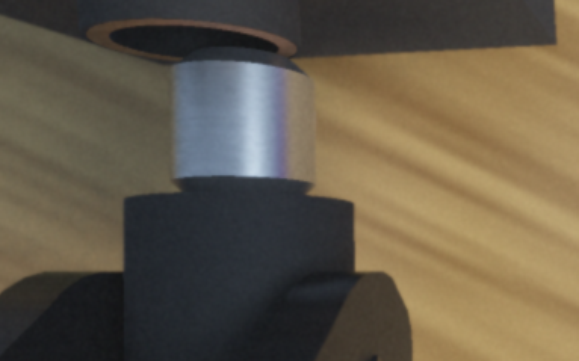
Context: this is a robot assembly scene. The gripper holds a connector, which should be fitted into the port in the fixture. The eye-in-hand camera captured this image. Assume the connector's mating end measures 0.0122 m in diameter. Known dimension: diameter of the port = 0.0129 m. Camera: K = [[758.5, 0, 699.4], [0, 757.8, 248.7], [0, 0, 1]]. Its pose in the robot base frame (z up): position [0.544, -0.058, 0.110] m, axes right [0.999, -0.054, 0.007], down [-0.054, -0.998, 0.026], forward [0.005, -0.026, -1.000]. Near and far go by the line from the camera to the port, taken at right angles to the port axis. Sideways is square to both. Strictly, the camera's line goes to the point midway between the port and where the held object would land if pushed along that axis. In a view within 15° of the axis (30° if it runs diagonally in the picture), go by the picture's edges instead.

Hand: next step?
Swing the connector's back end 3 degrees to the right and 2 degrees further from the camera, pivoting on its leading end. Move the connector 0.36 cm to the left and 0.38 cm nearer to the camera. Then guide it straight in.

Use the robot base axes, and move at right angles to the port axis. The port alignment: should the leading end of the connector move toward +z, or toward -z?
+z

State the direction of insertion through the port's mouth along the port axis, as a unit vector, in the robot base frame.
[0.00, 1.00, 0.00]

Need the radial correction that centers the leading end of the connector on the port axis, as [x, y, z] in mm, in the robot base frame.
[-1.1, 0.0, 5.2]
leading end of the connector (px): (244, 59)
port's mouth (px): (198, 43)
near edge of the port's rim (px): (194, 25)

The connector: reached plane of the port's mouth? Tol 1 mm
yes
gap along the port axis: 0.04 cm
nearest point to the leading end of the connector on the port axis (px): (198, 47)
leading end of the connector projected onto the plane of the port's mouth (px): (244, 56)
